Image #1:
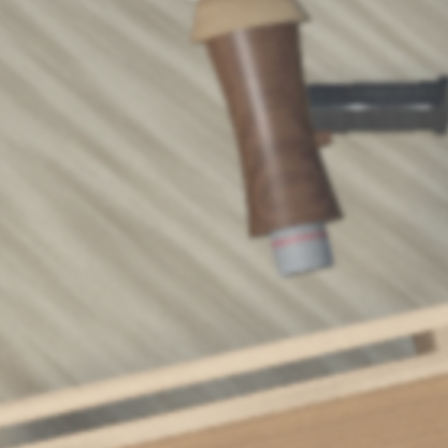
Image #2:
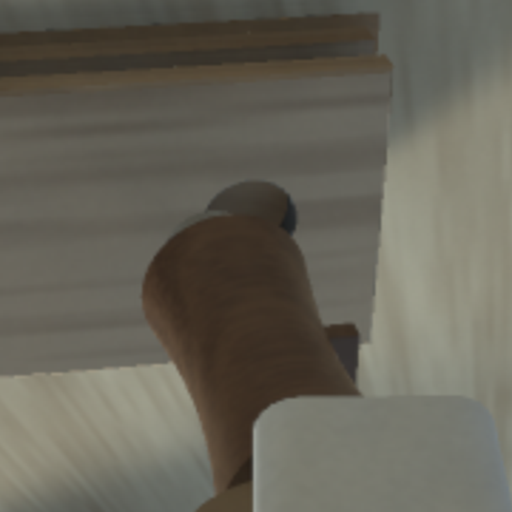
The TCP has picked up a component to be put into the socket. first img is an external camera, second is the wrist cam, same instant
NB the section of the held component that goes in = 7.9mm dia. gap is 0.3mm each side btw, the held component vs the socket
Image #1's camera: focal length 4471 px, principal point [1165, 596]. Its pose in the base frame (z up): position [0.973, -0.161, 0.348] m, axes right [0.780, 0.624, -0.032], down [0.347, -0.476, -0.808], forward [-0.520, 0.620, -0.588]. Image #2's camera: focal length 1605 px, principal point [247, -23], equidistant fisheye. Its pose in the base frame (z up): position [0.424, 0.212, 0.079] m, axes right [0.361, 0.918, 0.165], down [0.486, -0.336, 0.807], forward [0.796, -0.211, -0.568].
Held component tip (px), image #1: [307, 271]
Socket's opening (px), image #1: [363, 322]
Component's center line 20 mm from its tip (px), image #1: [274, 131]
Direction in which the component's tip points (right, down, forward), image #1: [0.21, 0.97, 0.06]
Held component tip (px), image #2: [208, 250]
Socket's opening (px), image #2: [249, 223]
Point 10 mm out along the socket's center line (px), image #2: [275, 282]
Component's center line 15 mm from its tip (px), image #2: [251, 347]
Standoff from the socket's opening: 8.7 mm
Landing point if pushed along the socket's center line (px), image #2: [189, 199]
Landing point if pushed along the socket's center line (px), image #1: [322, 332]
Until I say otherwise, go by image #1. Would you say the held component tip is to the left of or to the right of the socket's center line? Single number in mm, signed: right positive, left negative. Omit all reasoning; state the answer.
-5.8
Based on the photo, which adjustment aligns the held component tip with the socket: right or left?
Right
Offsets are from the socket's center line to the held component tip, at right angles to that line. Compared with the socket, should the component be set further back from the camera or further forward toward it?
Further forward
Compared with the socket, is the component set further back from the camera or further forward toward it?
Further back
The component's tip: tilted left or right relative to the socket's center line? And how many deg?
1 deg left
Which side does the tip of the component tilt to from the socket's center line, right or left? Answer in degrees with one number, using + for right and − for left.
-1
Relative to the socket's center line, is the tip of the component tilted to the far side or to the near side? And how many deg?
2 deg to the near side
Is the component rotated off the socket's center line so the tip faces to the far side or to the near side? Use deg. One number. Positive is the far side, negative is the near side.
-2
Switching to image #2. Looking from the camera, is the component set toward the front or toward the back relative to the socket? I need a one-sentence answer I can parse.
It is set toward the front.
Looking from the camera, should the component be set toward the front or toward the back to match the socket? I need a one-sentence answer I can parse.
It should be set toward the back.
